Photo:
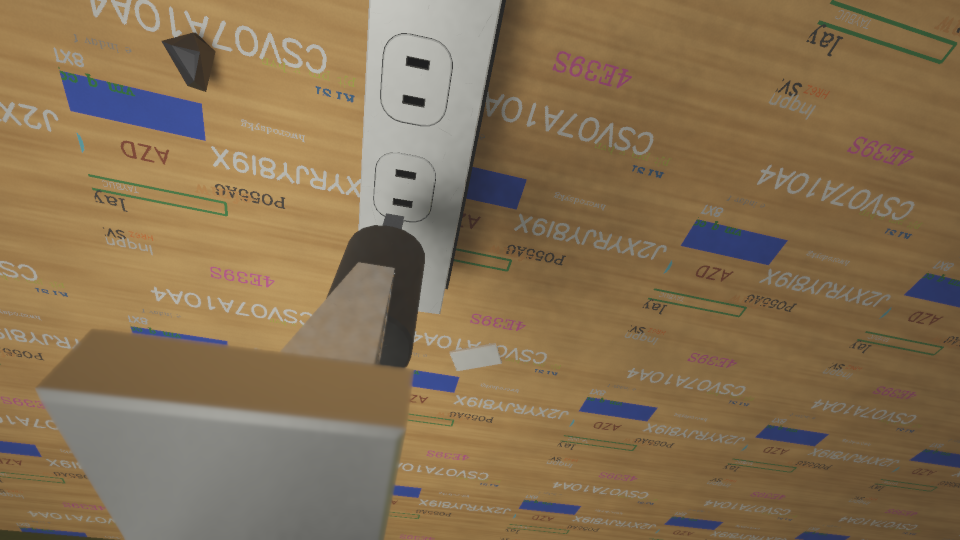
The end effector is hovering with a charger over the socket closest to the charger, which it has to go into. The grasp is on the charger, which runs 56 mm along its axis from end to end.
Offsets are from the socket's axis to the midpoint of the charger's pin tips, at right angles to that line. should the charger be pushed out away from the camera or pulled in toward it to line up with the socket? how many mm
pulled in toward the camera, 3 mm

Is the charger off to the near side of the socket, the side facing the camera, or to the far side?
far

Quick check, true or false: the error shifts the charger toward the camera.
False
